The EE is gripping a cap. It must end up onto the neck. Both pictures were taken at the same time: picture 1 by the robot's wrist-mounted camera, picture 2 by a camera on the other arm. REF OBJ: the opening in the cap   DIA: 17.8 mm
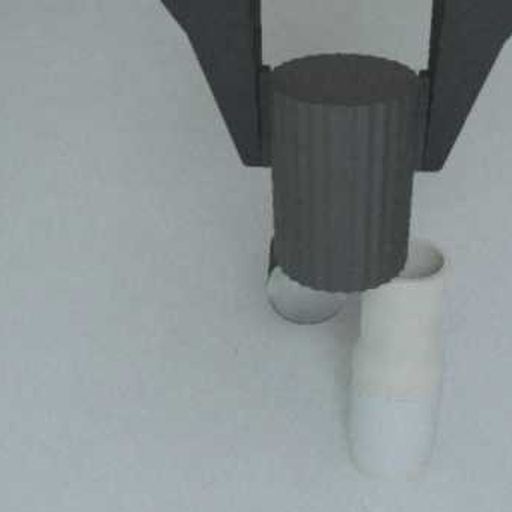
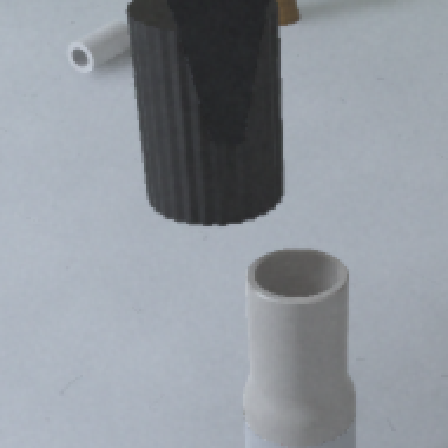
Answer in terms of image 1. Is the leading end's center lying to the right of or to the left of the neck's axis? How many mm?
left, 12 mm
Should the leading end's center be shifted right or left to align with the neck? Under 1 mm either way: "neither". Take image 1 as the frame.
right
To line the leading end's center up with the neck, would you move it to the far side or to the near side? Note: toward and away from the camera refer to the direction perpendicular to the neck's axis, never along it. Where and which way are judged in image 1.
far side
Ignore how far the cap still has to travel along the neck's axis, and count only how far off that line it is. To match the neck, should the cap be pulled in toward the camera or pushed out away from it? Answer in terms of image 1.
Pushed out
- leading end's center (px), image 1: (341,254)
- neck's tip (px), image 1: (408,258)
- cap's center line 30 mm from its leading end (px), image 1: (343,86)
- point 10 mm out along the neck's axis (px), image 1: (412,213)
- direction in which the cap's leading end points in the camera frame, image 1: [-0.01, 0.81, 0.58]
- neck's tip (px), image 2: (296,273)
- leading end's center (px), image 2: (216,193)
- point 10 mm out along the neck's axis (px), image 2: (295,220)
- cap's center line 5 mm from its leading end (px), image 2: (214,166)
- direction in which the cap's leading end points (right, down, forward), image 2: [-0.01, 0.80, 0.60]
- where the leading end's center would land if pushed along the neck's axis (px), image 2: (219,237)
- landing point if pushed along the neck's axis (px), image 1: (340,294)
